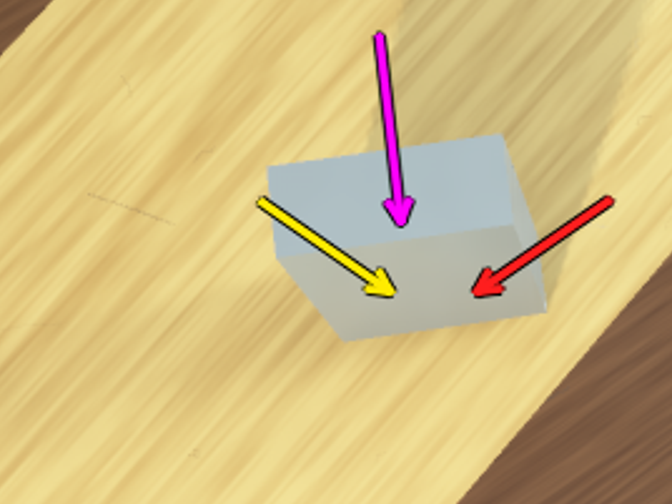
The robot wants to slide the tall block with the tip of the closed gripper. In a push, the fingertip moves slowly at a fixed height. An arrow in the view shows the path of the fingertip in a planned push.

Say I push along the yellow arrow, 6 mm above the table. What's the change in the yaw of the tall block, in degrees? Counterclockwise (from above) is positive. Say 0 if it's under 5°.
25
